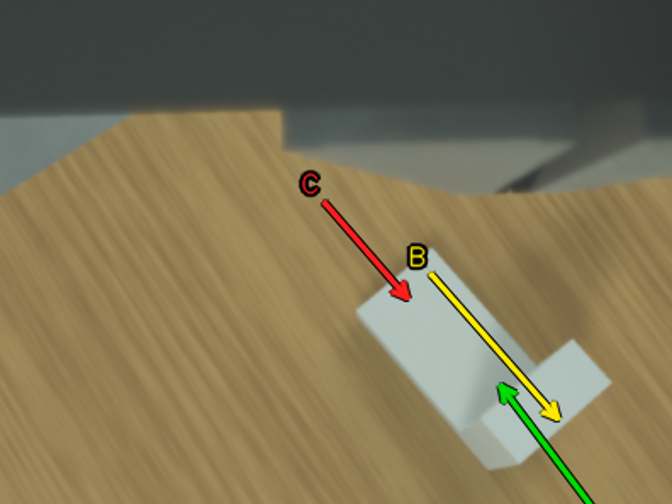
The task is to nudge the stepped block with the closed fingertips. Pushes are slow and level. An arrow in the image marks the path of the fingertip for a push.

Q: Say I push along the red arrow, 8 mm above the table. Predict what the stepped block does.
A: It slides along with almost no turn.
